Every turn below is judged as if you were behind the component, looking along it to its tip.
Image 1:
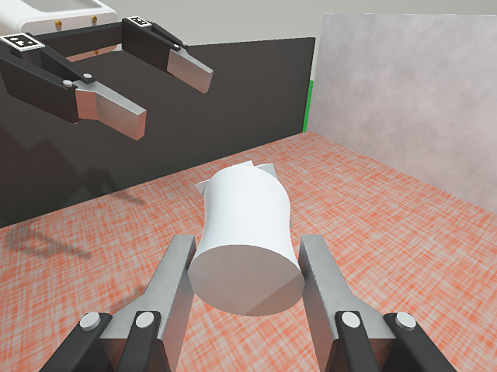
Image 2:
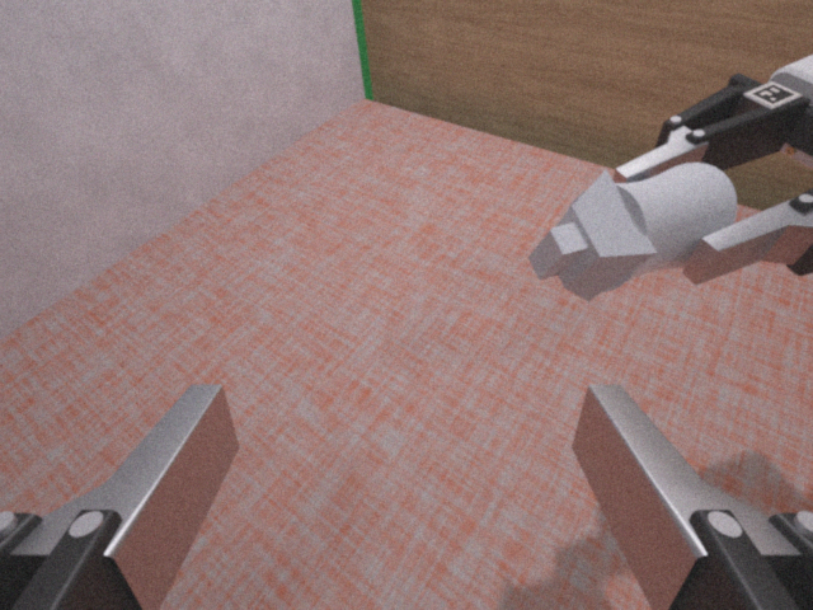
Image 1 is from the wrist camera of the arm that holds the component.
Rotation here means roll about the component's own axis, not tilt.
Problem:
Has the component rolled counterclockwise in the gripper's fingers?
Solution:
Yes

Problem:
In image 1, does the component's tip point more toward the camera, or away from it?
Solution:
Away

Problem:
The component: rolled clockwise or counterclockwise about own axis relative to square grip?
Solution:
Counterclockwise
